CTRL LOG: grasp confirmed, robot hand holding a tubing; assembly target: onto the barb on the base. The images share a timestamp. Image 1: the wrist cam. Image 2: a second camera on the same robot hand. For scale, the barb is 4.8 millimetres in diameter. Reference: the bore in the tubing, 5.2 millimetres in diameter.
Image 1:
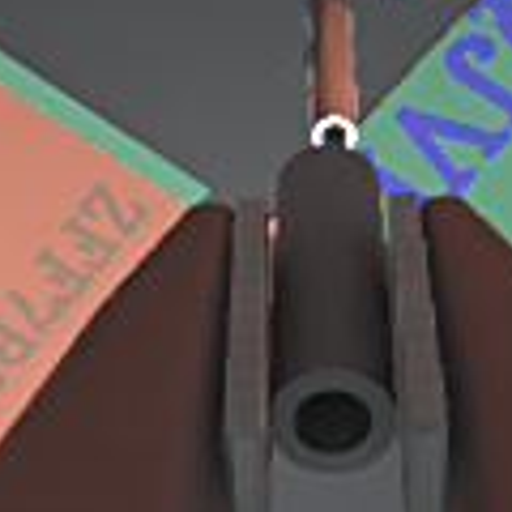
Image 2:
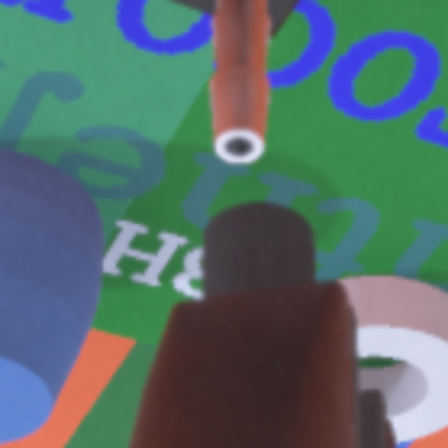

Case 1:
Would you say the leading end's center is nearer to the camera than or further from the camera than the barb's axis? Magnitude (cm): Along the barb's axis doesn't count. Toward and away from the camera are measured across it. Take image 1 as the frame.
0.18 cm nearer
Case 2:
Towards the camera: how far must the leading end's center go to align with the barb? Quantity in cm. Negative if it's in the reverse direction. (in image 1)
-0.18
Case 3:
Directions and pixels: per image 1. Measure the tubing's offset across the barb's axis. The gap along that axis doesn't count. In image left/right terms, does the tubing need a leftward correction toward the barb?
No
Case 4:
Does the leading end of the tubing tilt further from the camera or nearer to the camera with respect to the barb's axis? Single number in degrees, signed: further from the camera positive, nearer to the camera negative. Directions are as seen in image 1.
1
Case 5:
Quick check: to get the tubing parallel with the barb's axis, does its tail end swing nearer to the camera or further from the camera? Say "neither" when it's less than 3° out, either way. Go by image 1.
neither
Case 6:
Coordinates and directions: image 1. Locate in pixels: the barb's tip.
(334, 136)
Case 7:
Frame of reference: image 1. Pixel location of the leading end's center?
(328, 186)
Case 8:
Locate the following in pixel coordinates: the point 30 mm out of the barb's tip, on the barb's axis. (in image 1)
(348, 390)
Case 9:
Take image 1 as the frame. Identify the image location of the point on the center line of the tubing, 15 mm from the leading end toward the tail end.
(330, 311)
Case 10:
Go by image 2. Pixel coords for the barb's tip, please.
(239, 147)
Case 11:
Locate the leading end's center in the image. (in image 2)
(258, 236)
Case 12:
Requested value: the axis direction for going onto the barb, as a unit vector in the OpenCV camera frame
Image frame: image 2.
[0.00, -0.84, 0.54]
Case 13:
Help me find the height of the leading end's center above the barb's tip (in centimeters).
0.96
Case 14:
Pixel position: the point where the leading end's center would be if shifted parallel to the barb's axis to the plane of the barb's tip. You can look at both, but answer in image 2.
(259, 137)
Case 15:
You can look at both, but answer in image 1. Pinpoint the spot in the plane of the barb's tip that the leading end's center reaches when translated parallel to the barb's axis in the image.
(325, 118)
